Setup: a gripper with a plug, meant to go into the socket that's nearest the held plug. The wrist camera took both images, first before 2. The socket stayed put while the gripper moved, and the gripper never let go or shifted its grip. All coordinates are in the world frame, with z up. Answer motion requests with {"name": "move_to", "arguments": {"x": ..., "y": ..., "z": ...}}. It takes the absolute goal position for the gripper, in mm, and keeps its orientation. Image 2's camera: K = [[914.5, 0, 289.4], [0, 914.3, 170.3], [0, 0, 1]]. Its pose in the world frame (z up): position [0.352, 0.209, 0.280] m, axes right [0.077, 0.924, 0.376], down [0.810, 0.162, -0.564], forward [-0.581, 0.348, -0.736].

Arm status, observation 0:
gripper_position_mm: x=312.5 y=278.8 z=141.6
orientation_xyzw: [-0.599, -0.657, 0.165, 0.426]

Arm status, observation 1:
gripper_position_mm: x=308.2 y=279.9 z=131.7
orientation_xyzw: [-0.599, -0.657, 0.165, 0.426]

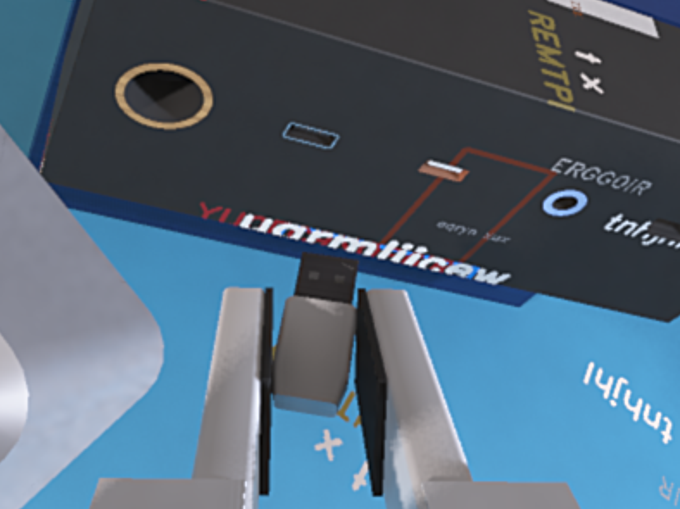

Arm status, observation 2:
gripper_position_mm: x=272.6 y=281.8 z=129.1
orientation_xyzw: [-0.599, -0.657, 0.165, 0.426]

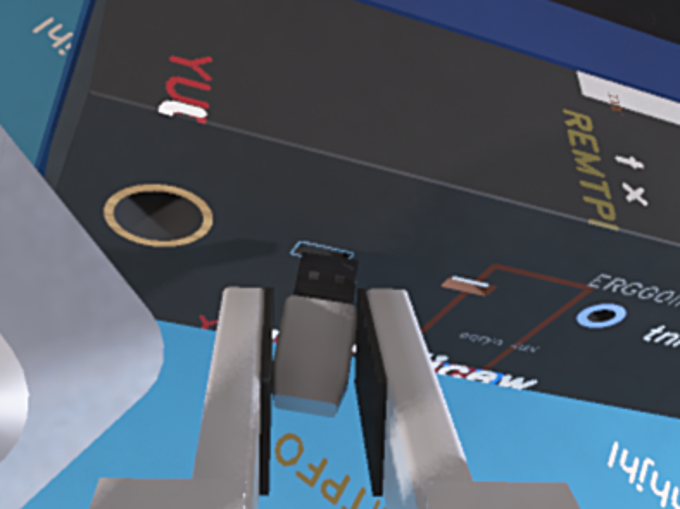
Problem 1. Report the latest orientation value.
[-0.599, -0.657, 0.165, 0.426]
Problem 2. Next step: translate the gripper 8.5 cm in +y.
{"name": "move_to", "arguments": {"x": 272.6, "y": 366.8, "z": 129.1}}
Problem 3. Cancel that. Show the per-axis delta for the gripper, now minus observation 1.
x=-35.6 y=1.9 z=-2.6
